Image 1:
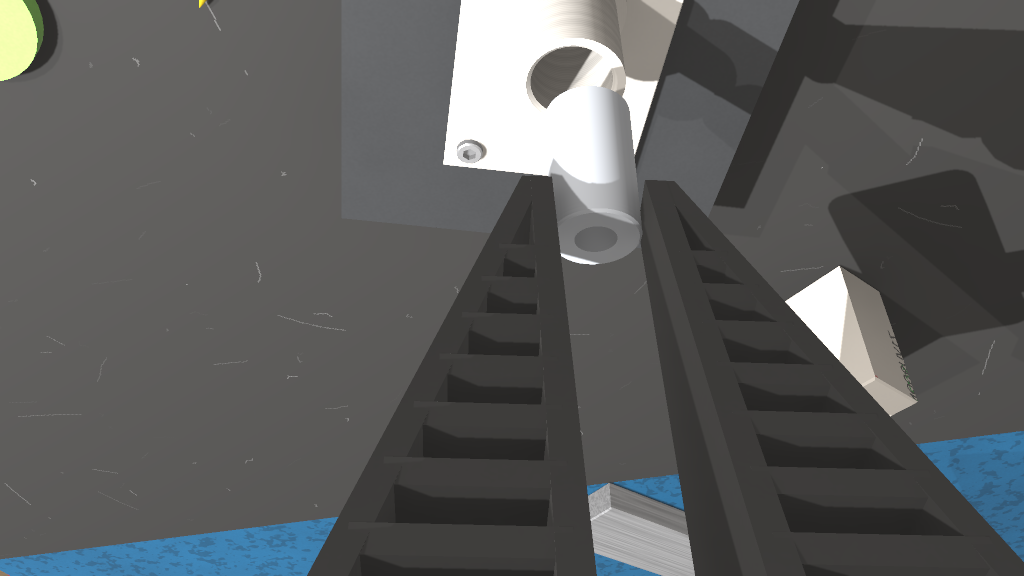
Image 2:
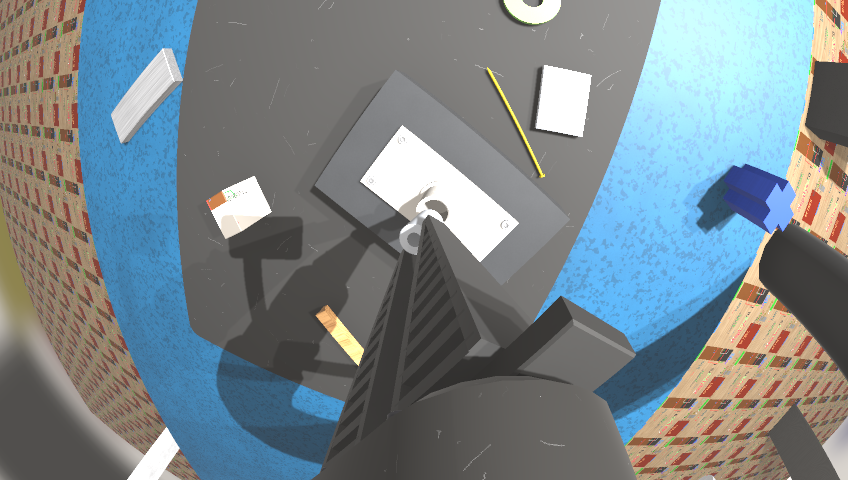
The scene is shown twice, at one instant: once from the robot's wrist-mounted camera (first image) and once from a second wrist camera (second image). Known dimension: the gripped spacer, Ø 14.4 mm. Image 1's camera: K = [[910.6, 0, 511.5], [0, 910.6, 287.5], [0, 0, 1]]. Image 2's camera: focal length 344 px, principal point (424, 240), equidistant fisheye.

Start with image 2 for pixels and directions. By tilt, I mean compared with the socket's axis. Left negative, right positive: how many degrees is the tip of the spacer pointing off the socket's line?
8°
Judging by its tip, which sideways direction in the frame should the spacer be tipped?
Left
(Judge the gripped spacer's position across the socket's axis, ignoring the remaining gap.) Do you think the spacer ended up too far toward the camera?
No
